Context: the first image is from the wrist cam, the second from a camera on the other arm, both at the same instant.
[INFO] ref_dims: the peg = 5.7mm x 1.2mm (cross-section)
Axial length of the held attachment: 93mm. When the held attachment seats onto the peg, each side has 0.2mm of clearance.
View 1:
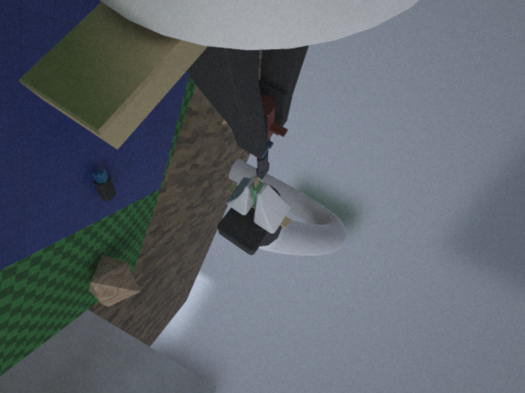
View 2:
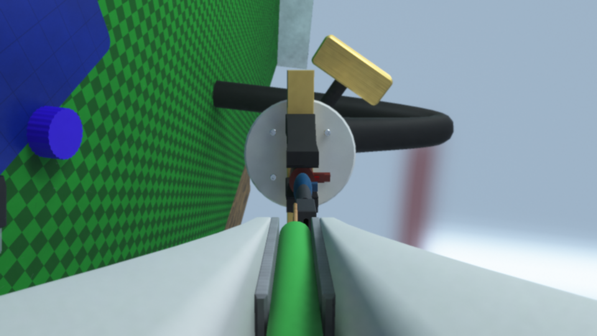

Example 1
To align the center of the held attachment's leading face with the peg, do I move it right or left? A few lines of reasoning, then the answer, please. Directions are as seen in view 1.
Leading end at (262, 172), peg at (256, 176)
Gap along the axis ≈ 1.1 mm
Pushed straight on, it lands at (262, 173)
Its miss has a component of 6.8 px right
Scale that way ≈ 1.18 px/mm
Offset = 6.8 / 1.18 = 5.8 mm
Final answer: Left

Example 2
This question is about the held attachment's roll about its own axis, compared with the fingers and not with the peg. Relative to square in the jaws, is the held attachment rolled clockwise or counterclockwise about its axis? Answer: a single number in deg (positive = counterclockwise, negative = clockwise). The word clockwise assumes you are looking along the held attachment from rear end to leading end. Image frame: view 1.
0

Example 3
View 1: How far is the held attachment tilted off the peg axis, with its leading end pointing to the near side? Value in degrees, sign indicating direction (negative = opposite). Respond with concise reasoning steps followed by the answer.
If it were straight, the held attachment would be seen about 21° from end-on
It's seen about 21° from end-on
Its rear end leans 21 - 21 = 0°
Final answer: 0

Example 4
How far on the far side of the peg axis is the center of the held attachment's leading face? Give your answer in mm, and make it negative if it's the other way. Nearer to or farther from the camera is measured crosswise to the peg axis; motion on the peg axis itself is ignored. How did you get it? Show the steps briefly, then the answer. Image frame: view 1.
View 1: leading end at (262, 172), peg at (256, 176)
View 2: leading end at (306, 228), peg at (295, 212)
Let g be the gap along the axis, d the offset away from view 1's camera, and s the offset to the right in view 1
s ≈ 5.7 mm
In view 1 it looks 2.4 mm out along the axis: 0.35 g + 0.94 d - 0.04 s = 2.4
In view 2 it looks -4.8 mm out along the axis: 0.29 g - 0.78 d - 0.56 s = -4.8
Solving: g = 1.0 mm, d = 2.4 mm
Final answer: 2.4

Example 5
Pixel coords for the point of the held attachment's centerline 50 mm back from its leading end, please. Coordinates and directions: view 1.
(262, 145)

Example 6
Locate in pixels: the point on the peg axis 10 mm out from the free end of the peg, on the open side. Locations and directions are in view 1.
(255, 172)

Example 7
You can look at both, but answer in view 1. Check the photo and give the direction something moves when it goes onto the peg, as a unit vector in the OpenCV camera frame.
[0.02, 0.27, 0.96]

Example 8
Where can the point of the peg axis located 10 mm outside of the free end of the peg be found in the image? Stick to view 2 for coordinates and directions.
(295, 203)

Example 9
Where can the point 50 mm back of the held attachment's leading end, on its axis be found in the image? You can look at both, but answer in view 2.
(302, 190)

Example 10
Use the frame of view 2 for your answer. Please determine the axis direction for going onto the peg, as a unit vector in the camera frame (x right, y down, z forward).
[0.01, 0.17, -0.99]

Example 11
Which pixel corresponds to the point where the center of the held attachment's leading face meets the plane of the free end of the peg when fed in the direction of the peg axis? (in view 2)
(306, 229)

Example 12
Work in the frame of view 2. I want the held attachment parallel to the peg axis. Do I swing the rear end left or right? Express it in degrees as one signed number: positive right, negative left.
0
